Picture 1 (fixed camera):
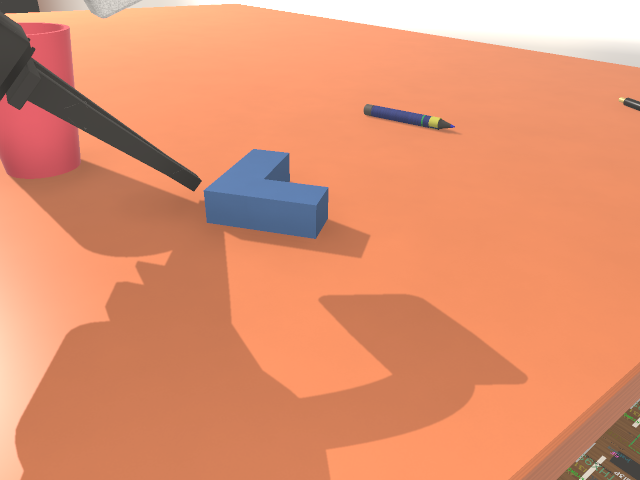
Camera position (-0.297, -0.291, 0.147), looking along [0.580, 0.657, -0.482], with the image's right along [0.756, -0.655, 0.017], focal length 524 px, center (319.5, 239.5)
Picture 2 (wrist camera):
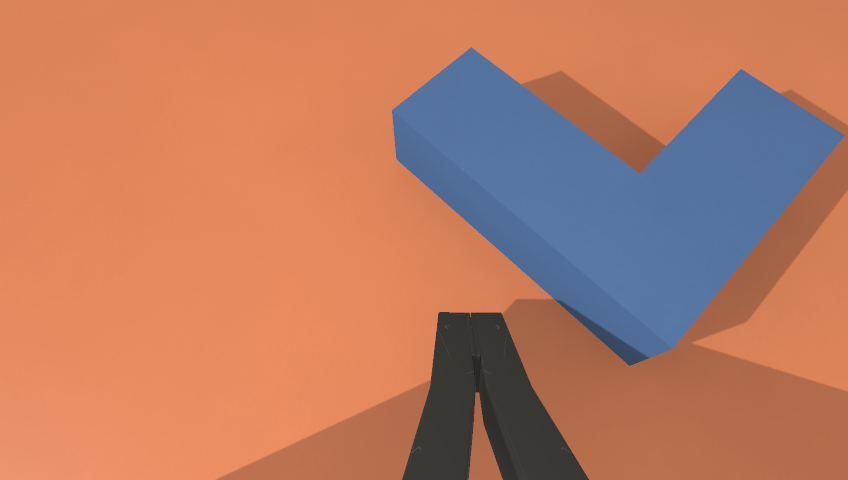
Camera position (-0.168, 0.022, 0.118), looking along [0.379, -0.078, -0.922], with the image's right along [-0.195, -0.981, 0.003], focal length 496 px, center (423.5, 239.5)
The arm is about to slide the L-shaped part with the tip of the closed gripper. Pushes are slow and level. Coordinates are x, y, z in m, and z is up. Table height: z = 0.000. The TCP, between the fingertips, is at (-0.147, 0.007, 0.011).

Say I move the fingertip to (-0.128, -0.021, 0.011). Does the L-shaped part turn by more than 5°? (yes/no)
no

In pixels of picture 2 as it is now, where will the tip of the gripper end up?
(567, 229)

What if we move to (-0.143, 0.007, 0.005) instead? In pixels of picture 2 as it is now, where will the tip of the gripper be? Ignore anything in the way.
(462, 317)
